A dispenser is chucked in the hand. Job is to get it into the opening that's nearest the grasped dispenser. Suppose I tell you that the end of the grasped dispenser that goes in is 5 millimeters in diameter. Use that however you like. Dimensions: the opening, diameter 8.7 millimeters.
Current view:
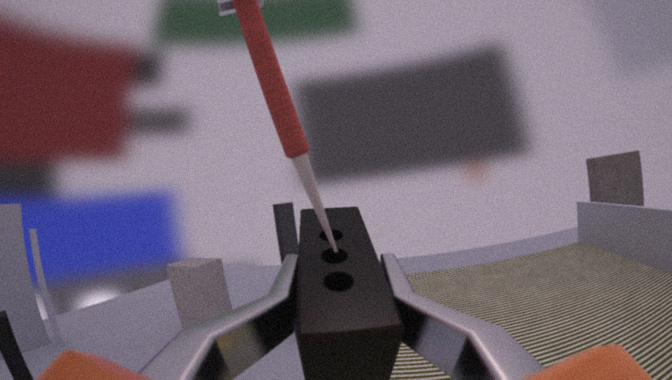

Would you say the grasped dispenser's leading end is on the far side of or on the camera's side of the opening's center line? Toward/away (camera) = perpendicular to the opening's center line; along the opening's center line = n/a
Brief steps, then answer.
Leading end at (336, 251), opening at (334, 255)
Gap along the axis ≈ 0.7 mm
Pushed straight in, it lands at (336, 253)
Its miss has a component of 2.3 px away from the camera
Scale that way ≈ 1.82 px/mm
Offset = 2.3 / 1.82 = 1.3 mm
So: far side

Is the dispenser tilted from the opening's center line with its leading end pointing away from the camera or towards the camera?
towards

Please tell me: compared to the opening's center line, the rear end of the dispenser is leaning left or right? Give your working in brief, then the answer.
Leading end at (336, 251)
50 mm back along its center line: (278, 100)
If it were straight, that would be at (335, 88)
The difference has a component of 59.3 px left
At about 3.63 px/mm, that's 59.3 / 3.63 = 16.3 mm
Its rear end leans asin(16.3 / 50) = 19° that way, so its leading end points right
So: left
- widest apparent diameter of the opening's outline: 27 px
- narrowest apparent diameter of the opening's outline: 16 px
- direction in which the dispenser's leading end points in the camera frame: [0.33, 0.92, 0.22]
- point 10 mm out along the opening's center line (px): (334, 229)
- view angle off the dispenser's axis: 64 degrees
